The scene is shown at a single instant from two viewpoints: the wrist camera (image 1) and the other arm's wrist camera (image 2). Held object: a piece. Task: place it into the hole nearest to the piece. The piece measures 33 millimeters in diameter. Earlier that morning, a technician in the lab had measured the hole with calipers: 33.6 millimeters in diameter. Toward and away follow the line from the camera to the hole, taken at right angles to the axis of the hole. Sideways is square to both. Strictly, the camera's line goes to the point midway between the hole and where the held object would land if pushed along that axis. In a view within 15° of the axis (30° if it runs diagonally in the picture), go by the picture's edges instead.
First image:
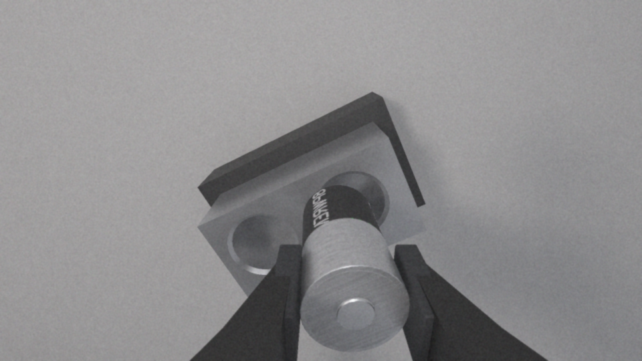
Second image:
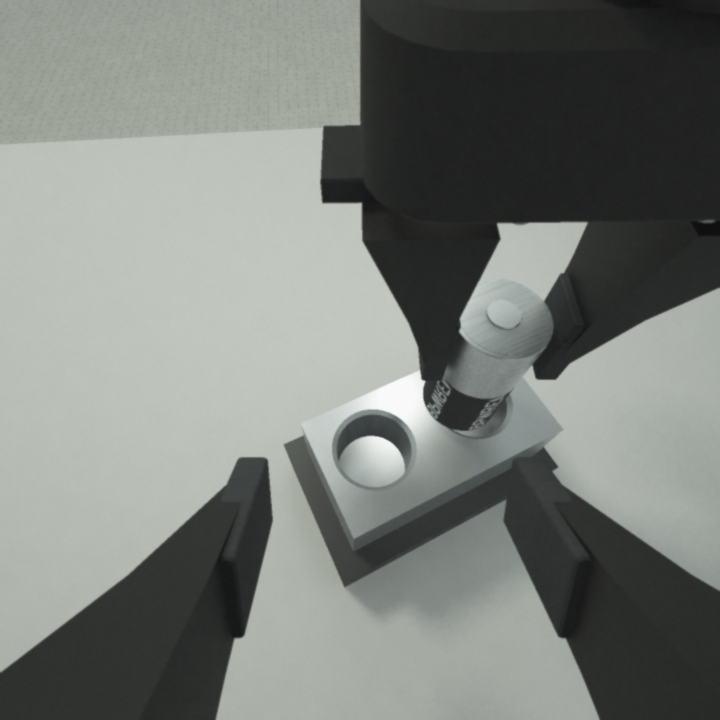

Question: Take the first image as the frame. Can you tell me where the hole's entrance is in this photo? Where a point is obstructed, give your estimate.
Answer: (352, 206)
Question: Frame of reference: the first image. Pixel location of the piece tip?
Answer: (337, 216)
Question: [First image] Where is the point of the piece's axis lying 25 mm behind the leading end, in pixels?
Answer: (342, 245)
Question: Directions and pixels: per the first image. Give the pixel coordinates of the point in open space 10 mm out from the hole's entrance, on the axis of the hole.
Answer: (354, 215)
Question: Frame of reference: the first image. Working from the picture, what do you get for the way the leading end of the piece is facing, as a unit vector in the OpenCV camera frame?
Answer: [-0.04, -0.36, 0.93]
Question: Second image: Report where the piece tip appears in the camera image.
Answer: (458, 396)
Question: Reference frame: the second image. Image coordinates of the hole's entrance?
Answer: (472, 401)
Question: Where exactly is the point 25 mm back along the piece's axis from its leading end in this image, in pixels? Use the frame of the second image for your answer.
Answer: (473, 369)
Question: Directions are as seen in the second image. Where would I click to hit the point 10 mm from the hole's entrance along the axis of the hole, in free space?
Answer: (477, 391)
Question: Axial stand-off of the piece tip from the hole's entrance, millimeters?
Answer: 8.1 mm
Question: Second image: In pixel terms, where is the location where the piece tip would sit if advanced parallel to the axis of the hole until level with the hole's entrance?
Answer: (455, 404)
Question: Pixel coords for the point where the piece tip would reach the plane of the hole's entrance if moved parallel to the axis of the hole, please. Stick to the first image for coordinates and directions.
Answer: (336, 209)
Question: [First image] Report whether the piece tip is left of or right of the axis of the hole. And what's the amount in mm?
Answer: 8.4 mm left
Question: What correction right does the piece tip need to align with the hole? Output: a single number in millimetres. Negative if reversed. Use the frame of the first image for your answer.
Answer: 8.4
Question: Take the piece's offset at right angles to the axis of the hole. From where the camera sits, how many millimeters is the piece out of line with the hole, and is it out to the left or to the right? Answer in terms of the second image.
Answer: 6.2 mm, to the left
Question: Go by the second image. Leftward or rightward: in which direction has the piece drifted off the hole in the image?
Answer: Leftward
